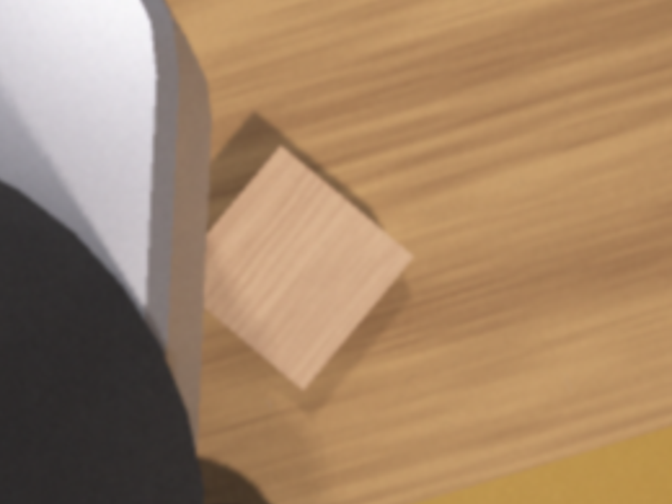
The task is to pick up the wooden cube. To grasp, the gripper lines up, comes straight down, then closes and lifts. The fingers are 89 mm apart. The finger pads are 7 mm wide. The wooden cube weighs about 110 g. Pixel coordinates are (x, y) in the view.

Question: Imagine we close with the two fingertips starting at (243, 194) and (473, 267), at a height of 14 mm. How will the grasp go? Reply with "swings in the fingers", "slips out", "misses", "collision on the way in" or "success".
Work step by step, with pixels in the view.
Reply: Way in: a finger hits the wooden cube at (235, 203).
Answer: collision on the way in
